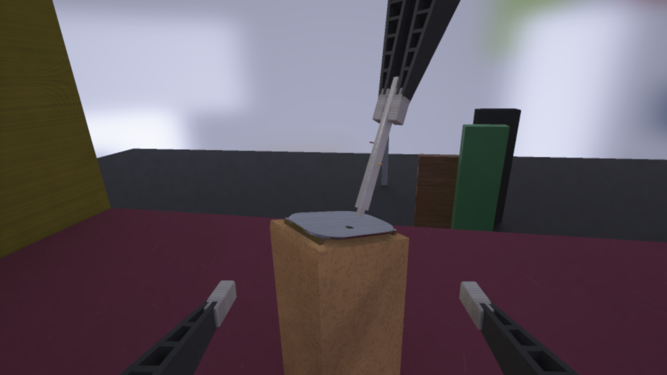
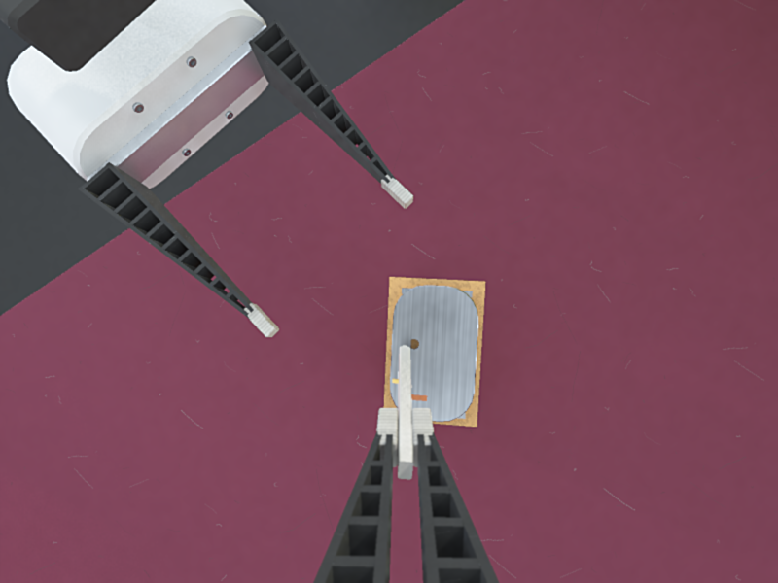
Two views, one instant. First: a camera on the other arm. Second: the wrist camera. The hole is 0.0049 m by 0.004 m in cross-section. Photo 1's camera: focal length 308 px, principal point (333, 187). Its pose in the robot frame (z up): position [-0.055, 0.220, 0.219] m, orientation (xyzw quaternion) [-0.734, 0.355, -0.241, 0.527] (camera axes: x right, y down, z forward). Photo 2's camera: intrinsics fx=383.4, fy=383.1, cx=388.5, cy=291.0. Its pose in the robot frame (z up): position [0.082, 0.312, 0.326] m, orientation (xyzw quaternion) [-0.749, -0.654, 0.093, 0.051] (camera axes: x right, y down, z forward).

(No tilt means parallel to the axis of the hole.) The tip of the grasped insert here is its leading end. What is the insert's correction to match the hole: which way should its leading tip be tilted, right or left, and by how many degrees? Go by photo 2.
Right, 3 degrees

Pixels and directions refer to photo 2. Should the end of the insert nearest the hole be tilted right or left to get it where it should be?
right

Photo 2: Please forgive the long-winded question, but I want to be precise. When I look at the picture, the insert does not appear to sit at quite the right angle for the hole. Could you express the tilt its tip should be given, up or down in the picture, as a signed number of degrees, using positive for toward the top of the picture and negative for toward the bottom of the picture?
-11°

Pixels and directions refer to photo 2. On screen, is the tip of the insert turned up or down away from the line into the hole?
up

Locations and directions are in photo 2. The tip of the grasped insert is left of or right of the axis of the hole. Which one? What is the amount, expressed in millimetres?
Left, 4.3 mm
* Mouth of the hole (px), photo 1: (349, 227)
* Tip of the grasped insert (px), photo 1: (359, 217)
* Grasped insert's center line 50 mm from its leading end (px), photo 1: (384, 130)
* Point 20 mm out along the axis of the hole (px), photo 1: (356, 193)
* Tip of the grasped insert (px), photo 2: (404, 349)
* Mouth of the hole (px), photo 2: (414, 344)
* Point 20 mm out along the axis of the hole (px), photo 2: (413, 353)
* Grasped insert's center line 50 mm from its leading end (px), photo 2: (404, 408)
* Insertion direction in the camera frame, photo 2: [0.09, -0.06, 0.99]
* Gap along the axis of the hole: 7.4 mm
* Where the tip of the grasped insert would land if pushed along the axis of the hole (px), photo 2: (405, 346)
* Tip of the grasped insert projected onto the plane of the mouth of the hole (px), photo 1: (356, 229)

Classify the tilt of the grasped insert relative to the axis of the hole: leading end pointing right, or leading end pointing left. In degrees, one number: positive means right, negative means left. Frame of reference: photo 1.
-5

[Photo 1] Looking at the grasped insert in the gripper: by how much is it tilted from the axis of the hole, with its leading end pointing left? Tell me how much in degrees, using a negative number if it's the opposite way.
5
